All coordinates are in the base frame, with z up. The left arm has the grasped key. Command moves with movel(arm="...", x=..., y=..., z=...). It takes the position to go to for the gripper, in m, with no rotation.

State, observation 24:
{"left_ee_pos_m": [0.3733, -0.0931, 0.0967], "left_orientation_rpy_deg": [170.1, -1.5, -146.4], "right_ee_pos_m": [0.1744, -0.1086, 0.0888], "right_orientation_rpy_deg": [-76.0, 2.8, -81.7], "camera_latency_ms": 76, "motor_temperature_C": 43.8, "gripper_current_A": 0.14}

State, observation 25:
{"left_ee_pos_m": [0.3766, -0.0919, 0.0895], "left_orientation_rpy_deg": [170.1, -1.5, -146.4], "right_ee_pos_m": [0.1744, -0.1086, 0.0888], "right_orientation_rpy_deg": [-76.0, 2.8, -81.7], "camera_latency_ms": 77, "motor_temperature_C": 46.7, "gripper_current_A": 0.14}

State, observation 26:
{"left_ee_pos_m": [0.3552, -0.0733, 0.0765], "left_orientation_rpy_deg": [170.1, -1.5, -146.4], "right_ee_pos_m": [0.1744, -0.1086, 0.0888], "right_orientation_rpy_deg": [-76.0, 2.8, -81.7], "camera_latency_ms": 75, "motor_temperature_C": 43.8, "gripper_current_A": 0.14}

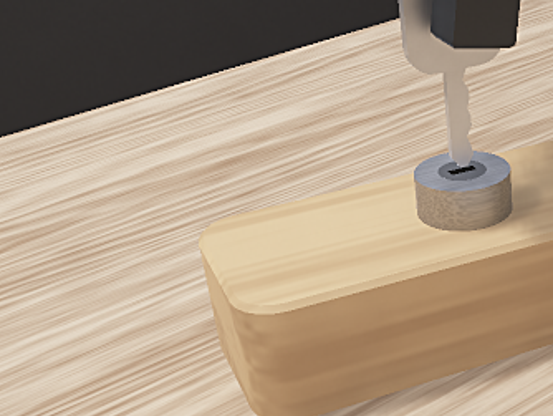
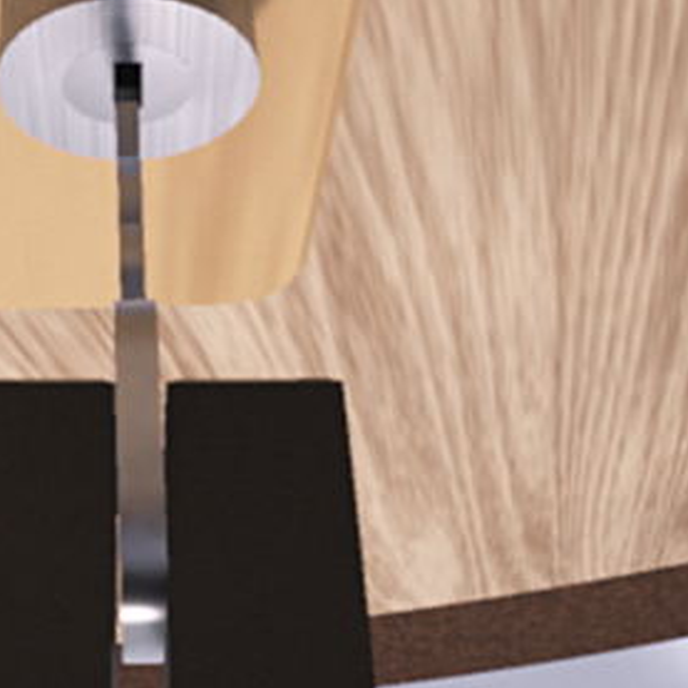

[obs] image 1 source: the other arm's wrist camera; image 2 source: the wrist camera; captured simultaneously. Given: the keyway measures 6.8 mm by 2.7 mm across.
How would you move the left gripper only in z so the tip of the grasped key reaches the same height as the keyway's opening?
movel(arm="left", x=0.3552, y=-0.0733, z=0.0753)
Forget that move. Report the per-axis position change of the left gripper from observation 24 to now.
[-0.0181, 0.0198, -0.0202]
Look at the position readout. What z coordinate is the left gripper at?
0.0765 m
